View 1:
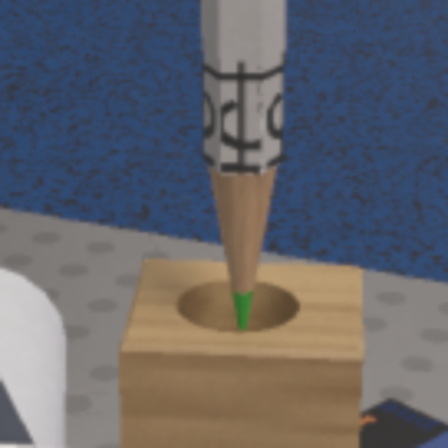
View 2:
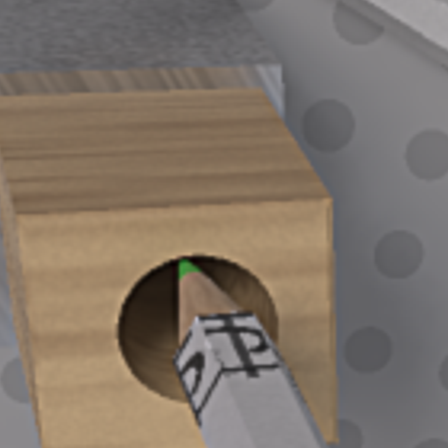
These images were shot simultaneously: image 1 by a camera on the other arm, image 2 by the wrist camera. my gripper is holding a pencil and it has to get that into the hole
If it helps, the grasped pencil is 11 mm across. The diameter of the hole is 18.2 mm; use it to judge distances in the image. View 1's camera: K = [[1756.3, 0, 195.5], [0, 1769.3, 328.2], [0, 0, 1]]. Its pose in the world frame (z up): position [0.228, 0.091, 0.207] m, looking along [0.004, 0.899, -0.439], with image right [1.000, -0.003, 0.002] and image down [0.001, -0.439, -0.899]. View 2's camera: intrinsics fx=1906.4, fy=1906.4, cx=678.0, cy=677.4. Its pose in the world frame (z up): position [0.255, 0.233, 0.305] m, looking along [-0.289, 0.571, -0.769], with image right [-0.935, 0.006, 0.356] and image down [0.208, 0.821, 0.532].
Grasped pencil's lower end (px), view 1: [242, 328]
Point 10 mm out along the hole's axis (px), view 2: [213, 366]
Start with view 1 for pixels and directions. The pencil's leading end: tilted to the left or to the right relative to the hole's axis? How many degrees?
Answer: Right, 1 degree
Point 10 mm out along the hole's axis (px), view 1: [238, 242]
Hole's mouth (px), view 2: [199, 330]
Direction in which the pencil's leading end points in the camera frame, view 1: [0.01, 0.90, 0.43]
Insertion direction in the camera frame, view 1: [0.00, 0.90, 0.44]
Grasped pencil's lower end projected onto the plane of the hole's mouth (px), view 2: [184, 264]
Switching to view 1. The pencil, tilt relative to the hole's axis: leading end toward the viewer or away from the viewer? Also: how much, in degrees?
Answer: Toward, 1 degree
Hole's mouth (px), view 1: [238, 305]
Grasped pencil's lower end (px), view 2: [184, 264]
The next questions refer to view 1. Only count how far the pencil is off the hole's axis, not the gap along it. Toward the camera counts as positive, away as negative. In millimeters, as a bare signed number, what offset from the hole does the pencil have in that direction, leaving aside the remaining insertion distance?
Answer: 8.1
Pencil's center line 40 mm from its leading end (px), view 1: [242, 55]
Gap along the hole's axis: 0.2 mm
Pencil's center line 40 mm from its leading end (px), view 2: [255, 420]
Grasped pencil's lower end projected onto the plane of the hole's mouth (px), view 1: [242, 329]
